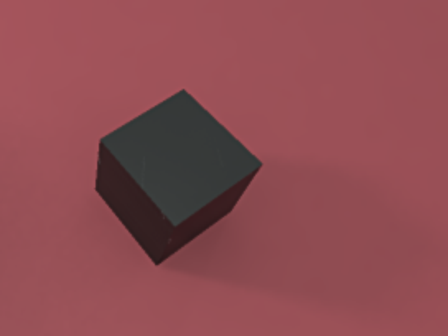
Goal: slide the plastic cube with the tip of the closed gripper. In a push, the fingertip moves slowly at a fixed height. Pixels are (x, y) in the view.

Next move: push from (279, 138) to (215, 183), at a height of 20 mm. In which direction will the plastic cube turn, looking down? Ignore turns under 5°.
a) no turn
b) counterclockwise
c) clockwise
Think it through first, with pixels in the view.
In the view, it goes mostly left.
The center of mass is at (170, 178).
The push's line passes below the center of mass.
Pushing left, below the center of mass, turns it clockwise.
Answer: c
